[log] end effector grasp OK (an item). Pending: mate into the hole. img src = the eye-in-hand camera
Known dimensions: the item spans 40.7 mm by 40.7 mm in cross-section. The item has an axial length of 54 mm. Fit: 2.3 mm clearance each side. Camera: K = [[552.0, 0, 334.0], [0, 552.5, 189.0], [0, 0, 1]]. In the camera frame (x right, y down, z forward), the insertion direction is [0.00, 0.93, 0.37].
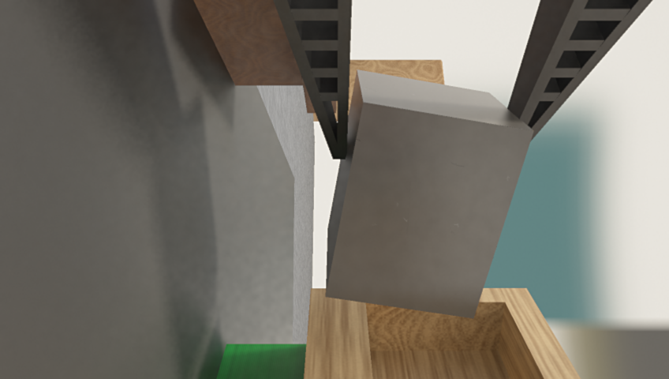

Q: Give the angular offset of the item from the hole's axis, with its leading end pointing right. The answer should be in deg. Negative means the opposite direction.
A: -10
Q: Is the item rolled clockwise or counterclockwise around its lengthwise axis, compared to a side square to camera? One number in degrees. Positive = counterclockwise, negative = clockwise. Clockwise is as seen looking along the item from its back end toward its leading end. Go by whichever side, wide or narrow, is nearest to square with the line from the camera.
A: 12
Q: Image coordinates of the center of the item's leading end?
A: [392, 268]
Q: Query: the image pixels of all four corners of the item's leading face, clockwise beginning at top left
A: [327, 228], [445, 246], [473, 318], [325, 297]
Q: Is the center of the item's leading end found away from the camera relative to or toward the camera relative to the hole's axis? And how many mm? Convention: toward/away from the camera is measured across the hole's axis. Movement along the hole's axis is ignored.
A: Away, 13 mm
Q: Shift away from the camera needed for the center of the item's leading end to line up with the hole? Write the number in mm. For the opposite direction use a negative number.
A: -13
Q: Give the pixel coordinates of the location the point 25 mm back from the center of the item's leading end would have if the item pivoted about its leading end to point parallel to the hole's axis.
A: [396, 192]
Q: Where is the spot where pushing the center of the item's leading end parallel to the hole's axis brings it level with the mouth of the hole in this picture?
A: [390, 313]
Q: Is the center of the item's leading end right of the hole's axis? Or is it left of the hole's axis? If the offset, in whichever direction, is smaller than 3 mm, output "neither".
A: Left
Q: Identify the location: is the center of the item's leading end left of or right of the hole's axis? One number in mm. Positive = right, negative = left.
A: -18
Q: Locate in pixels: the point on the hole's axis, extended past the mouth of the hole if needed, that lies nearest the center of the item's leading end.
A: [453, 298]
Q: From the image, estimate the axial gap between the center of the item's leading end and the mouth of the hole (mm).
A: 16 mm
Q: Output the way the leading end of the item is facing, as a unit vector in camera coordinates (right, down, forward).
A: [-0.17, 0.91, 0.38]
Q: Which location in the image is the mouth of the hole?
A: [448, 346]
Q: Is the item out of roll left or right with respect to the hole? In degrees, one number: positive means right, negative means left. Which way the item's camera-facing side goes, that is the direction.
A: 0
